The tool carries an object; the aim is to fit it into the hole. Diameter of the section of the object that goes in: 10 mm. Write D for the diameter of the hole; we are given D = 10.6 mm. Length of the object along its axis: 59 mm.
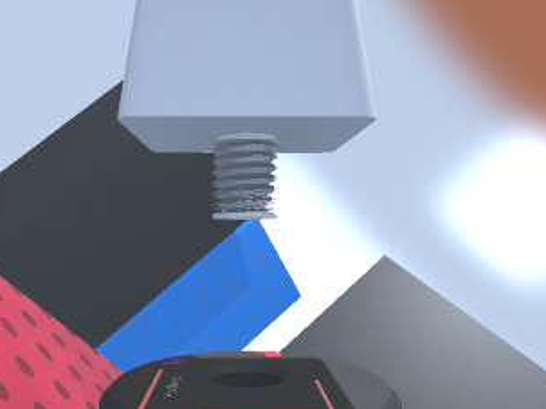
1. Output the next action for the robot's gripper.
It's lined up and straight, so guide it straight in.
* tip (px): (244, 219)
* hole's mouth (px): (246, 374)
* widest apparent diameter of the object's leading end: 65 px
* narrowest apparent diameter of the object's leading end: 1 px
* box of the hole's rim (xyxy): [210, 365, 282, 384]
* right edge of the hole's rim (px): (282, 374)
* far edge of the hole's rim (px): (246, 364)
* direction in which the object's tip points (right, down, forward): [0.00, 1.00, -0.04]
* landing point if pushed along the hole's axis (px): (244, 374)
